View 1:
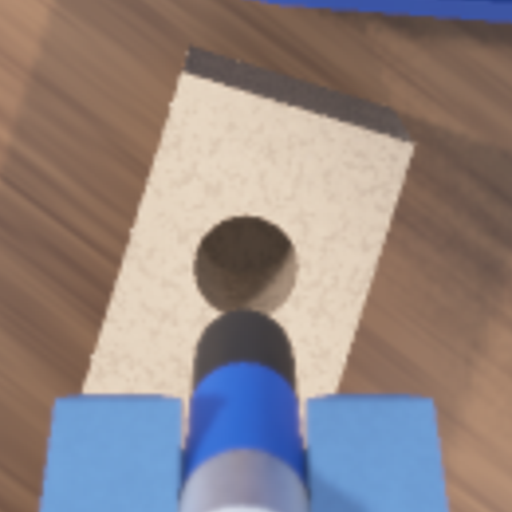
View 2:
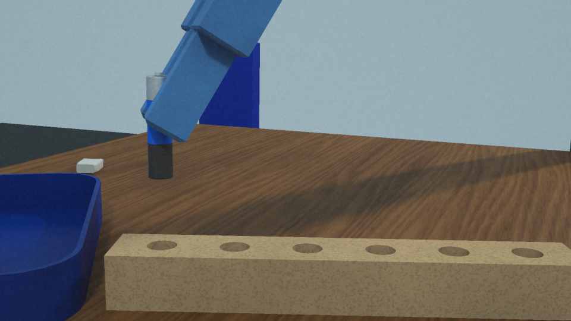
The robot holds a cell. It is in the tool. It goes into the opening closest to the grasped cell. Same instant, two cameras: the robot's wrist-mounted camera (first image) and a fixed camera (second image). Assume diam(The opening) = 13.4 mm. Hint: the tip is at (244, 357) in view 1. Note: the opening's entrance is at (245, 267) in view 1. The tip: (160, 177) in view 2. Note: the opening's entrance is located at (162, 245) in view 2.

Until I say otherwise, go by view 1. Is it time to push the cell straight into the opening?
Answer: Yes. It's lined up and straight, so slide it straight in.
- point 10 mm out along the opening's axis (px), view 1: (246, 292)
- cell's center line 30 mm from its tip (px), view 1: (244, 491)
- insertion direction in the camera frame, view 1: [0.00, -0.04, 1.00]
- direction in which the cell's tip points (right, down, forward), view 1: [0.00, -0.04, 1.00]
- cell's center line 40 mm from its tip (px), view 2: (158, 85)
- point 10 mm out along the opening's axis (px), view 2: (161, 223)
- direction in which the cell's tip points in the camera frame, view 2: [-0.02, 0.98, 0.20]
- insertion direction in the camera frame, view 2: [-0.02, 0.98, 0.20]
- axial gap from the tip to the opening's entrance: 30.8 mm
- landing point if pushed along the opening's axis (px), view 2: (162, 245)
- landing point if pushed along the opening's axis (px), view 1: (244, 268)
